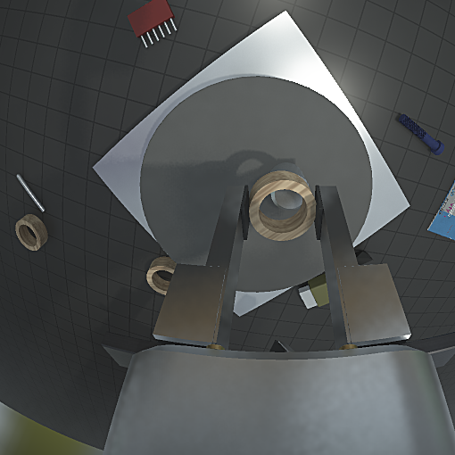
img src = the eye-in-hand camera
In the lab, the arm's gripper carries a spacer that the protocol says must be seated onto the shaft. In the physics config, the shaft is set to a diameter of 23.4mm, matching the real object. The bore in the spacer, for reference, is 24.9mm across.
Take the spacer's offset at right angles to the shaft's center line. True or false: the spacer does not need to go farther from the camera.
False

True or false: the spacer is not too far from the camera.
True

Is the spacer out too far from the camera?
No

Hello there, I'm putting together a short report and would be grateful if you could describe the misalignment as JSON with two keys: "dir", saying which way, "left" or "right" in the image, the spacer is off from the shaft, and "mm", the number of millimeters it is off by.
{"dir": "left", "mm": 6.8}

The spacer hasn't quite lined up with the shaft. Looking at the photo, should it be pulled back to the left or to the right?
It should be pulled back to the right.
